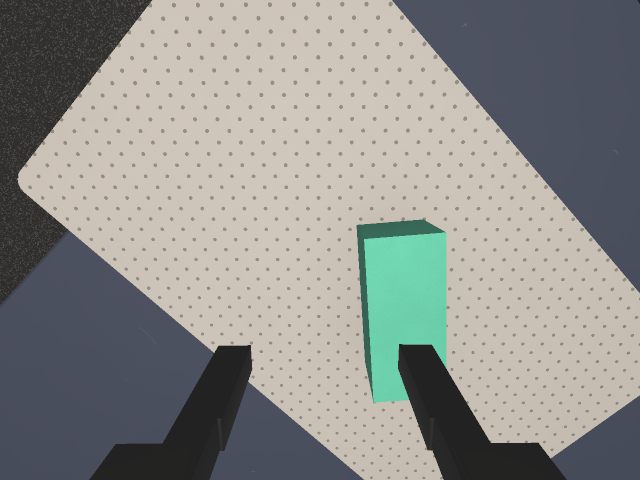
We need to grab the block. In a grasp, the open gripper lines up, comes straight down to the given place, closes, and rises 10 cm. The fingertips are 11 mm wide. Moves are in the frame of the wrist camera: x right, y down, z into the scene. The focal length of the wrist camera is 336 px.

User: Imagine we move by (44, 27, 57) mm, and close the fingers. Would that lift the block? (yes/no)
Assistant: yes

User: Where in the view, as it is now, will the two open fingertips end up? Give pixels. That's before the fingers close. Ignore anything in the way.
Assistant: (352, 369) and (454, 368)

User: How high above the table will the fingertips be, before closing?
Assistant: 21 mm

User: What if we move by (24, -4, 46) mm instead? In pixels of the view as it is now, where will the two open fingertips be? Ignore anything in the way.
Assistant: (315, 319) and (423, 318)

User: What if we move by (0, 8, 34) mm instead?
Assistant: (265, 349) and (382, 349)

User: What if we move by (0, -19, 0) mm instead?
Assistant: (251, 307) and (398, 306)

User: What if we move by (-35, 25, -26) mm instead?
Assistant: (120, 469) and (303, 469)
